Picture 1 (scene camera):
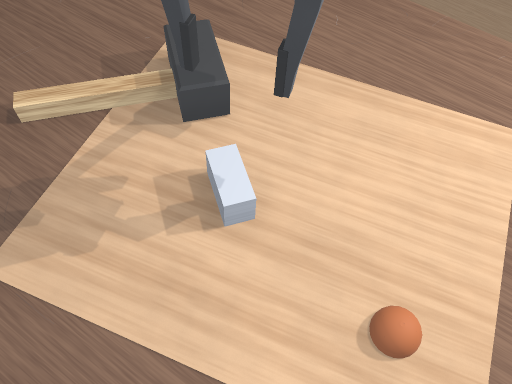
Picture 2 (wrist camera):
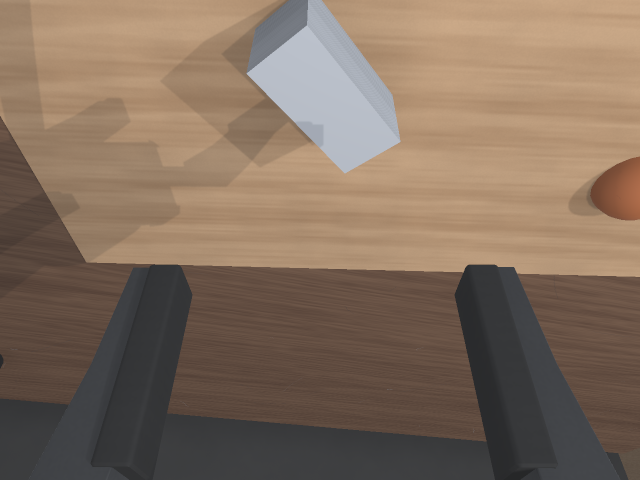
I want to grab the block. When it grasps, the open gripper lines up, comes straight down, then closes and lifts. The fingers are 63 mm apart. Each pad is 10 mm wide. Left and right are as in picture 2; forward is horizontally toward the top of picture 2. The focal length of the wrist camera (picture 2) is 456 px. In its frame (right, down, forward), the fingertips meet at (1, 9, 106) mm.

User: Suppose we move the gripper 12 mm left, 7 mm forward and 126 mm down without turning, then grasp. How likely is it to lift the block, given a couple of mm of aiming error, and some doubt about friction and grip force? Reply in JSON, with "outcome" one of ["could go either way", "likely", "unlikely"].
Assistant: {"outcome": "unlikely"}

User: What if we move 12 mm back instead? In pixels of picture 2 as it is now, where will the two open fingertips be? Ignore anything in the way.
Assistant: (198, 306) and (448, 306)
